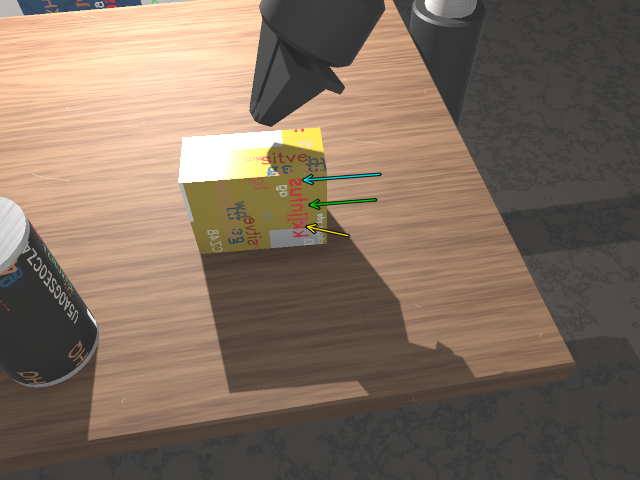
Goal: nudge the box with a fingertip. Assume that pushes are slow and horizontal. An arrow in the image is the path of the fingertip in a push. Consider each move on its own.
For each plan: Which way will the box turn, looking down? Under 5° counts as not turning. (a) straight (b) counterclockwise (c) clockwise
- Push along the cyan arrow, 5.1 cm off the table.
a
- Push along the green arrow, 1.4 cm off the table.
a
